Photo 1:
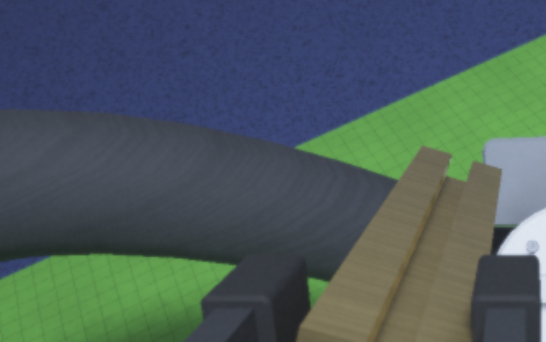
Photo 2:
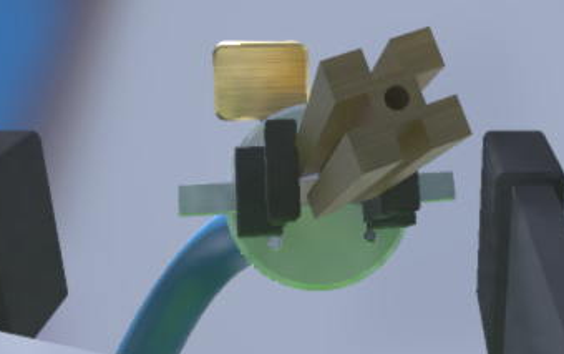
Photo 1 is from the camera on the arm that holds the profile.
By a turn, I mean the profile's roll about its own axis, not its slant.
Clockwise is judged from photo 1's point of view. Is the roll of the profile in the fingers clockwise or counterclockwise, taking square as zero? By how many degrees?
clockwise, 17.0°
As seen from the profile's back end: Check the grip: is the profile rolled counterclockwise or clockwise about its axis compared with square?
clockwise
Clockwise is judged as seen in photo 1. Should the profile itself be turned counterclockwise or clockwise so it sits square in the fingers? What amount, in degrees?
counterclockwise, 17.0°
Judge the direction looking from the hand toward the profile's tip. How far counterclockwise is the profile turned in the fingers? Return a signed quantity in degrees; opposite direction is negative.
-17.0
